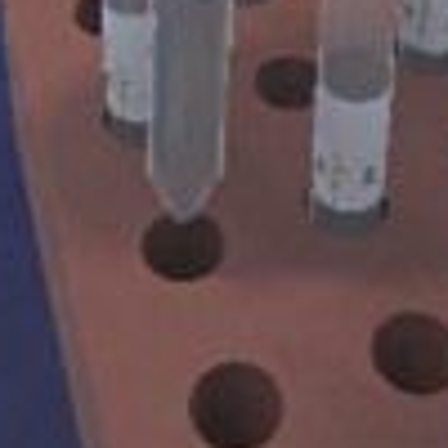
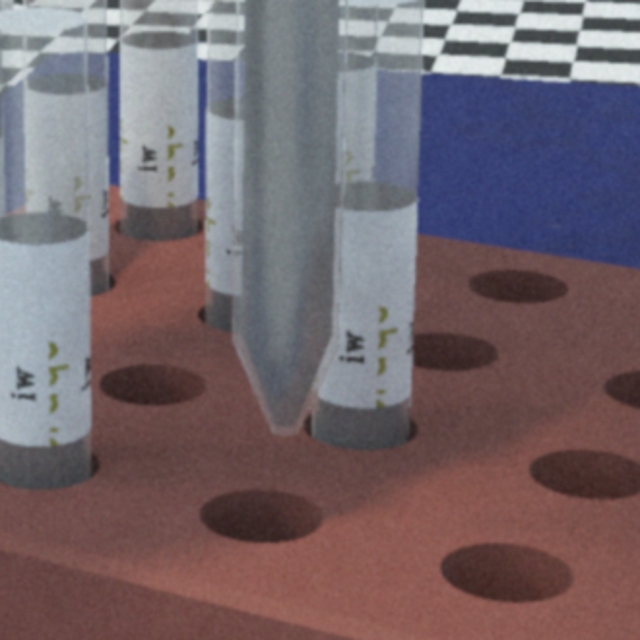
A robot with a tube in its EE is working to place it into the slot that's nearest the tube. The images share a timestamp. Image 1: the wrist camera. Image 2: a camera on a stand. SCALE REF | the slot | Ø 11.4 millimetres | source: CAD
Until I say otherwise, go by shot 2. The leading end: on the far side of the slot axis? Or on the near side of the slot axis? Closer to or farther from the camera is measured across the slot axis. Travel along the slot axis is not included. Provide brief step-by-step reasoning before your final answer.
Shot 2: leading end at x=285, y=431, slot at x=261, y=515
Shot 1: leading end at x=182, y=214, slot at x=183, y=245
Let g be the gap along the axis, d the offset away from shot 2's camera, and s the offset to the right in shot 2
s ≈ 2.0 mm
In shot 2 it looks 7.6 mm out along the axis: 0.9 g + 0.43 d = 7.6
In shot 1 it looks -0.1 mm across the axis (right is positive): 0.78 d + 0.62 s = -0.1
Solving: g = 9.3 mm, d = -1.7 mm
=> near side
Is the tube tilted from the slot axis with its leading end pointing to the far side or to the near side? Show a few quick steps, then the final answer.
If it were straight, the tube would be seen about 67° from end-on
It's seen about 70° from end-on
Its tail end leans 70 - 67 = 3° to the far side, so its leading end points to the near side
=> near side
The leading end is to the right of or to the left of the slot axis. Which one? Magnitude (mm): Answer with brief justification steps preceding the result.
Leading end at x=285, y=431, slot at x=261, y=515
Gap along the axis ≈ 9.2 mm
Pushed straight in, it lands at x=283, y=524
Its miss has a component of 22.1 px right
Scale that way ≈ 11.0 px/mm
Offset = 22.1 / 11.0 = 2.0 mm
=> right, 2.0 mm
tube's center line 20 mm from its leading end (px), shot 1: x=187, y=97
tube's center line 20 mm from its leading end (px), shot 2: x=288, y=217
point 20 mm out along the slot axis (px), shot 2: x=264, y=312
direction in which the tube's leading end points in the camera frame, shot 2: [0.02, 0.97, 0.24]
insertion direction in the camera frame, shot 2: [0.02, 0.96, 0.29]
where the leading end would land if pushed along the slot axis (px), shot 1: x=183, y=262
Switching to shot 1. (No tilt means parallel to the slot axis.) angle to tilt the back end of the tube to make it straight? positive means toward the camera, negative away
+2°
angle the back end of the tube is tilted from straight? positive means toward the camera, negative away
-2°
